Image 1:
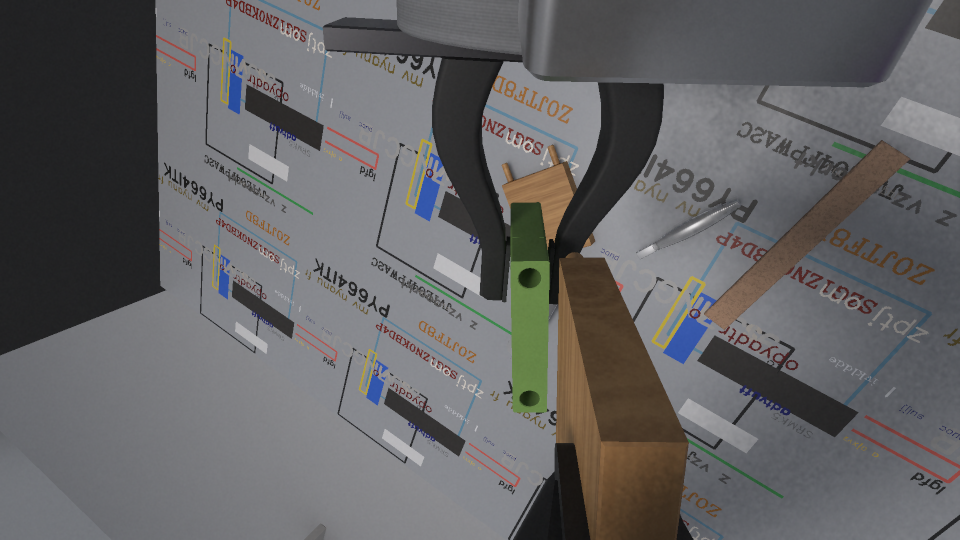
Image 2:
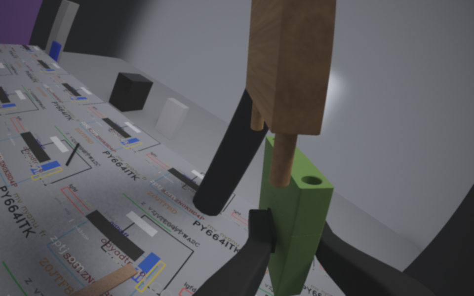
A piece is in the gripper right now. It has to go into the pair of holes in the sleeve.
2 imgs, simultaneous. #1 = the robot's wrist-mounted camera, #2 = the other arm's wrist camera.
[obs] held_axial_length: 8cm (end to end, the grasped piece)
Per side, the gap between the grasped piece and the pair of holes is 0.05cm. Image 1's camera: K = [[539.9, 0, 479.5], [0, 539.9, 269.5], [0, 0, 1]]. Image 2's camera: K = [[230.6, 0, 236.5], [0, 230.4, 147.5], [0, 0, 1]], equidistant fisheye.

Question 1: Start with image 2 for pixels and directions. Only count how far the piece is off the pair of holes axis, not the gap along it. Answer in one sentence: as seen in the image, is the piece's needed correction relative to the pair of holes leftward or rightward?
Its needed correction is rightward.
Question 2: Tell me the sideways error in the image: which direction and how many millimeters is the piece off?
Left, 9.4 mm
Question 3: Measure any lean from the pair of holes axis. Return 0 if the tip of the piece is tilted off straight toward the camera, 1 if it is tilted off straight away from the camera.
1
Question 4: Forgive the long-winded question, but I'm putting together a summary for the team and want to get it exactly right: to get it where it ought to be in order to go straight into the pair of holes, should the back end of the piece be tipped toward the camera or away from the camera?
Away
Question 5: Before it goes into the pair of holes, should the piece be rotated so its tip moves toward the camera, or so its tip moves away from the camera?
It should be rotated so its tip moves toward the camera.
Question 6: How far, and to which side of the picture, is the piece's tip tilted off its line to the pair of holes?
2° to the left
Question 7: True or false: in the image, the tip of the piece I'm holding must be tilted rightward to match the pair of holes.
True
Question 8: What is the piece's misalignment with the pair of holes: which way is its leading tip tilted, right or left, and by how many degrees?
Left, 2 degrees
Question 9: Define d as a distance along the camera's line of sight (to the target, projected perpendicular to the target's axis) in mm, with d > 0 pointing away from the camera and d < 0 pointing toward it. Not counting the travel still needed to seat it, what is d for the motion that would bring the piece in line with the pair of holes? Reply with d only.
9.0
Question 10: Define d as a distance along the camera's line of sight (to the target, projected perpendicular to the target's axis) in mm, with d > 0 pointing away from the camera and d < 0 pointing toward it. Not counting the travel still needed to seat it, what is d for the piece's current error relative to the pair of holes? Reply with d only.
-9.0
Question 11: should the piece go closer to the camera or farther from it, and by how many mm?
farther from the camera, 9.0 mm
